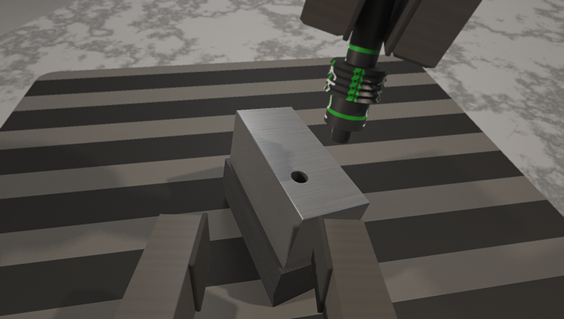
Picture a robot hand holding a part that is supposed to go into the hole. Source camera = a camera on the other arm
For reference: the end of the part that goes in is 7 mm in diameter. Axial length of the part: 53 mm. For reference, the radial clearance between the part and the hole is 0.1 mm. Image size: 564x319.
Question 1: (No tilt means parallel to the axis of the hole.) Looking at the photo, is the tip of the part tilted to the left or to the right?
To the right.
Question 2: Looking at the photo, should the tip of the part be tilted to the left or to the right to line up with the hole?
To the left.
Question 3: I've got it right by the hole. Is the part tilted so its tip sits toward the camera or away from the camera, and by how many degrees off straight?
Tip toward the camera, 10°
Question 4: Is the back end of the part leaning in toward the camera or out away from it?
away
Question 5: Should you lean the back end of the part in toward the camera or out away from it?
toward
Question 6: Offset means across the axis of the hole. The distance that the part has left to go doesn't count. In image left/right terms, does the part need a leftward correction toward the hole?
Yes
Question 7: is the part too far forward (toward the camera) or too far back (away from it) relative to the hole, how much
too far forward, 3.0 mm
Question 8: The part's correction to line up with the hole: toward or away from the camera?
Away
